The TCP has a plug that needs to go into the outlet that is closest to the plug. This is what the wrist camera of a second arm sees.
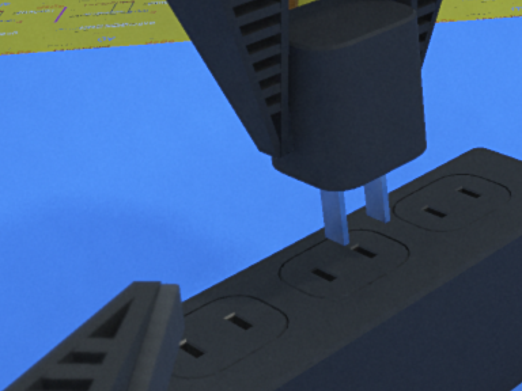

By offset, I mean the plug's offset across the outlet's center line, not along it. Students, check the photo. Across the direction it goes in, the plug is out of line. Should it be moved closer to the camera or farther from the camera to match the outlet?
Farther
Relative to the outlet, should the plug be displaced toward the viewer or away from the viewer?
Away from the viewer
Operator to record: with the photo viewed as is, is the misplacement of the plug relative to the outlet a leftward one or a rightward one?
Rightward
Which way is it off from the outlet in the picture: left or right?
Right
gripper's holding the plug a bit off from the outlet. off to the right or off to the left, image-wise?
to the right
